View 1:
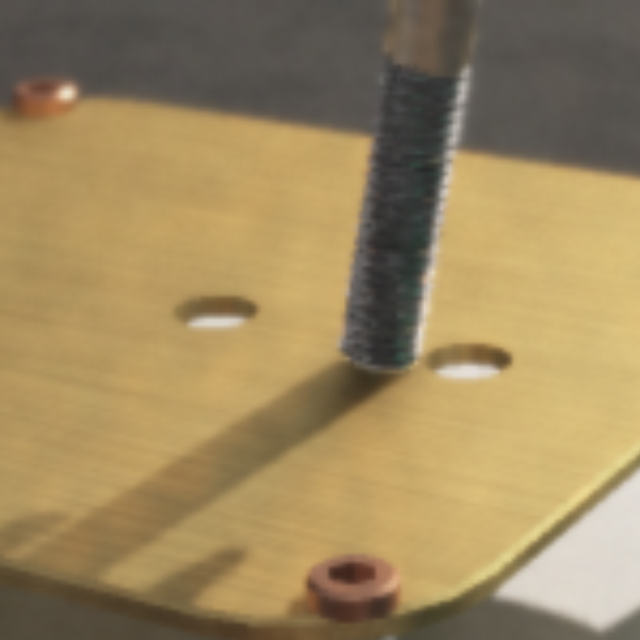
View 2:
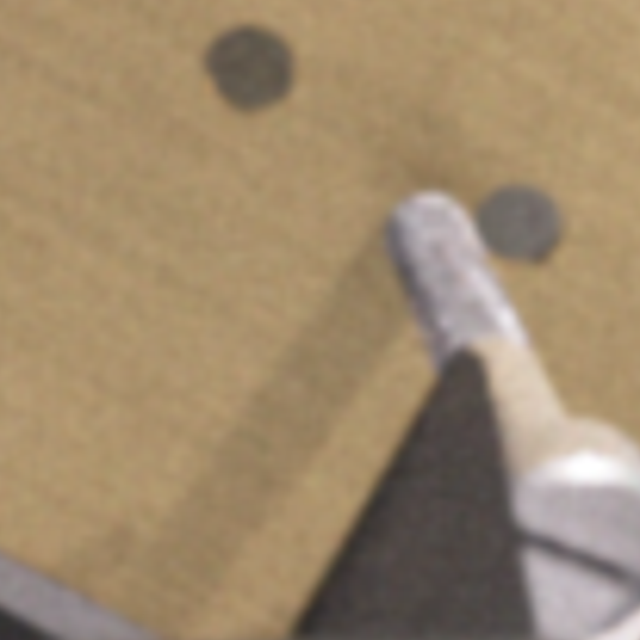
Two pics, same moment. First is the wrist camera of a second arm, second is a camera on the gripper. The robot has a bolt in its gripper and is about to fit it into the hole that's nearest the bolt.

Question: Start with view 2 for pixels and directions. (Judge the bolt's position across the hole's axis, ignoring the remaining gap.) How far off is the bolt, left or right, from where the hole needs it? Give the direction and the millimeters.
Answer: 6.4 mm left
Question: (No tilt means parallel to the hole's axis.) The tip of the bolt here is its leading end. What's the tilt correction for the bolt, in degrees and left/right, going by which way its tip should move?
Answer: 9.1° right
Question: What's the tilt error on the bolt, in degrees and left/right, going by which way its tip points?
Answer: 9.1° left
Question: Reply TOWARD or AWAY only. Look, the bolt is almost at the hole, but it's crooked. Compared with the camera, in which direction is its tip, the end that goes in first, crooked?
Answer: TOWARD
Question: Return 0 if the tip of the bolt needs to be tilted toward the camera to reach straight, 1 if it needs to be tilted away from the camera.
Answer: 1
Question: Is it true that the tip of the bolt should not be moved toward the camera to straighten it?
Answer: Yes
